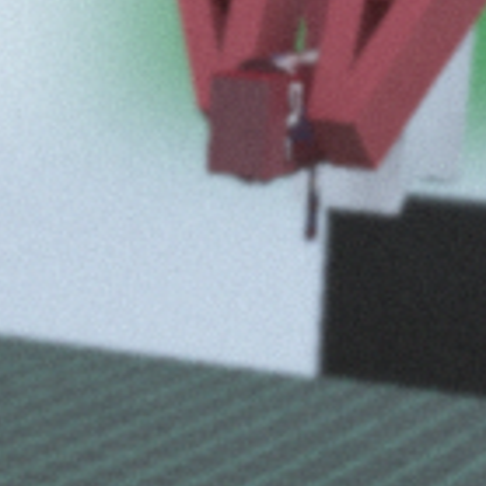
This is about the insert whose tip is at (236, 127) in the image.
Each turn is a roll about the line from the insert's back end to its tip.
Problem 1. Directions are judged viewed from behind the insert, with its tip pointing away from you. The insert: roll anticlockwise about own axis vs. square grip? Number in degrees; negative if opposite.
0

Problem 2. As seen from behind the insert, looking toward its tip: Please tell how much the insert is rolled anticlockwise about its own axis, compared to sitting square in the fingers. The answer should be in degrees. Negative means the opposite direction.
0
